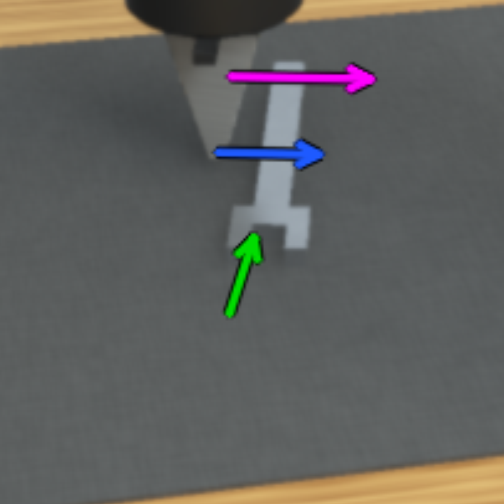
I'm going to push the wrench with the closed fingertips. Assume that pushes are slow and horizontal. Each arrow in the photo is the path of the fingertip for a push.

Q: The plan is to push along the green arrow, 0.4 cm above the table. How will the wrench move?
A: It slides along with almost no turn.
